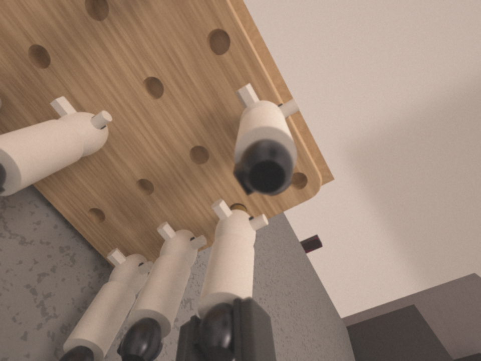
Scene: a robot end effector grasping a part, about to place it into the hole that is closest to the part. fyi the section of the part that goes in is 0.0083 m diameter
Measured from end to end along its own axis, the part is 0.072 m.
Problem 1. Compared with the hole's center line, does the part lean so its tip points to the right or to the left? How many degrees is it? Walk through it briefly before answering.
Tip at [238, 211]
50 mm back along its center line: [227, 289]
If it were straight, that would be at [228, 290]
The difference has a component of 1.3 px to the left
At about 3.04 px/mm, that's 1.3 / 3.04 = 0.4 mm
Its rear end leans asin(0.4 / 50) = 0° that way
Final answer: 0°
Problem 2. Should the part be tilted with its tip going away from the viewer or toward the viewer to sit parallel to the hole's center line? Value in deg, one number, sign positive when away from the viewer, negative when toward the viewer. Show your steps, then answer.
Tip at [238, 211]
50 mm back along its center line: [227, 289]
If it were straight, that would be at [228, 290]
The difference has a component of 1.0 px toward the viewer
At about 2.26 px/mm, that's 1.0 / 2.26 = 0.4 mm
Its rear end leans asin(0.4 / 50) = 0° that way
Final answer: 0
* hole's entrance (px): [237, 211]
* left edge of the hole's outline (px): [228, 210]
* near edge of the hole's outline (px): [238, 203]
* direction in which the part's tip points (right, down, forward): [0.06, -0.39, 0.92]
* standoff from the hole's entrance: 1.5 mm
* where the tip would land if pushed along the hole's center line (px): [238, 210]
